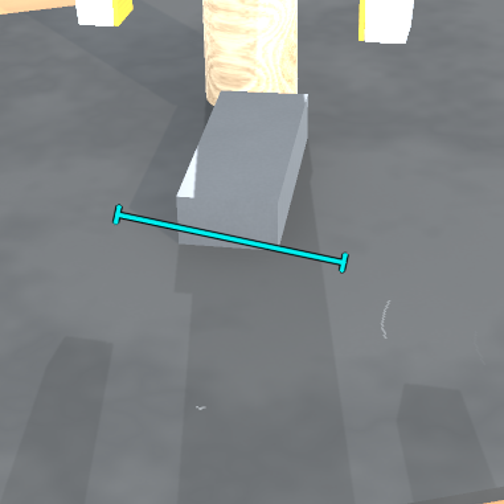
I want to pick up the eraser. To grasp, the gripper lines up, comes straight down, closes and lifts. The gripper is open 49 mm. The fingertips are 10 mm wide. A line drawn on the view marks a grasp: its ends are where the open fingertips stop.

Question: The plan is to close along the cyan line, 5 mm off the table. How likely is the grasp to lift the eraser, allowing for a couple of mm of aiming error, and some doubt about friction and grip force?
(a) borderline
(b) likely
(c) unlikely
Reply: c
